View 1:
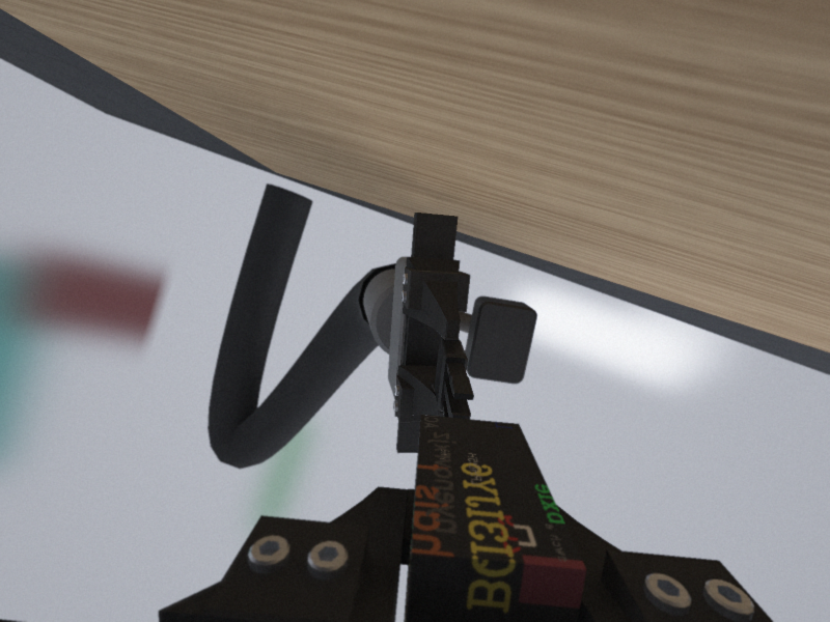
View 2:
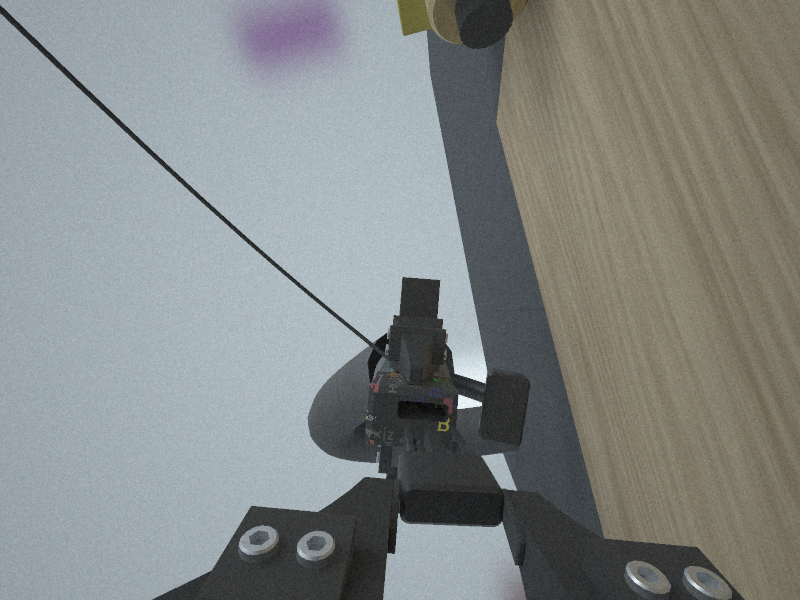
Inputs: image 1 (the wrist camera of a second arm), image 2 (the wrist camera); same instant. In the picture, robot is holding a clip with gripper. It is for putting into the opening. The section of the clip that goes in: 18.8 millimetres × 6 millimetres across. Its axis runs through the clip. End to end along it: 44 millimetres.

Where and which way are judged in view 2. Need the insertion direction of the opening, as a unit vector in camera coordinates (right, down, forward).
[0.02, 0.06, 1.00]

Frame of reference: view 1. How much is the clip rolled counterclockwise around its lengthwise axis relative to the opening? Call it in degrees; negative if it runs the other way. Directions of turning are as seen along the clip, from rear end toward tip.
1

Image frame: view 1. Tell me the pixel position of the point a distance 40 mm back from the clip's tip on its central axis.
(448, 368)

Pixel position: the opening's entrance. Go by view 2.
(423, 411)

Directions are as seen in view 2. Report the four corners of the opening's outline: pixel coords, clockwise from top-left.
(398, 400), (449, 404), (447, 422), (397, 418)

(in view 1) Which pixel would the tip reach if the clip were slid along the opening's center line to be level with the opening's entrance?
(466, 459)

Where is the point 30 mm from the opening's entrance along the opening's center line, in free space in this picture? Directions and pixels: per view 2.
(426, 433)

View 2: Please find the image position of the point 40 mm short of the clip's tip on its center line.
(449, 497)

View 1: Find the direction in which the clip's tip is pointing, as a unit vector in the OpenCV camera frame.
[0.02, 0.25, -0.97]

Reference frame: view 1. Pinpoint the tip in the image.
(460, 419)

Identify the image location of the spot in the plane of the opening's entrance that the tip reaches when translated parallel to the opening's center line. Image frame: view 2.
(427, 418)

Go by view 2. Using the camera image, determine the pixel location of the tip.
(430, 435)

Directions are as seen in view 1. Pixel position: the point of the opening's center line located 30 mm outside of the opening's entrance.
(466, 414)

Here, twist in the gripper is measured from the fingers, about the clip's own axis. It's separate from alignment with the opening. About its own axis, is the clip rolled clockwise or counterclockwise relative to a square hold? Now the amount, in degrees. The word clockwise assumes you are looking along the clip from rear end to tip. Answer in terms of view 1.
counterclockwise, 1°

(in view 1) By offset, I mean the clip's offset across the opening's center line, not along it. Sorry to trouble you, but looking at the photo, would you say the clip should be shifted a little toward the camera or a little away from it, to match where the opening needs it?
away

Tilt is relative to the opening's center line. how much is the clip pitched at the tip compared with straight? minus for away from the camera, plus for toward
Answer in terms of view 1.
-4°

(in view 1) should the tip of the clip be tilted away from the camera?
no

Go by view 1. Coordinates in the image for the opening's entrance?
(477, 467)

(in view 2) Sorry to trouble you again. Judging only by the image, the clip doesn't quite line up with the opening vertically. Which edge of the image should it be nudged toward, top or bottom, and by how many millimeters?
Top, 3 mm
